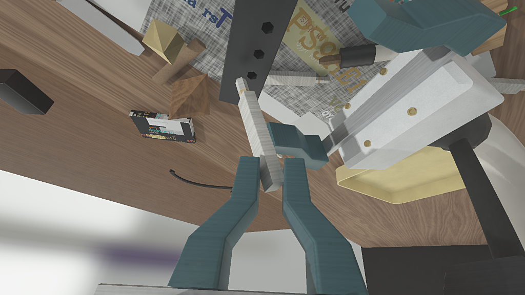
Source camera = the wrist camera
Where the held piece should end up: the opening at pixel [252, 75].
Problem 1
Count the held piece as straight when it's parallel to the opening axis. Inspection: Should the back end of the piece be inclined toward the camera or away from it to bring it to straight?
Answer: The back end should be inclined 2.0° toward the camera.
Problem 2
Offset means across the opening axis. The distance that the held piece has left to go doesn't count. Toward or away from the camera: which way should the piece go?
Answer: Away from the camera
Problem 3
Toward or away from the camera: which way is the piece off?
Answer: Toward the camera
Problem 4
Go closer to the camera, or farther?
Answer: Farther.
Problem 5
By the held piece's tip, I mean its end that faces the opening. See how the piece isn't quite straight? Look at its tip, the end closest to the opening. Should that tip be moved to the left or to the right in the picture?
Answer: Right
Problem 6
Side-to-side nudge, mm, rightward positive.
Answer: 7.1 mm
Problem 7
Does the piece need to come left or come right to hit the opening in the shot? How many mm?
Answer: Right, 7.1 mm
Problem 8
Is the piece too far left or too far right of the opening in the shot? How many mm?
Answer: Left, 7.1 mm
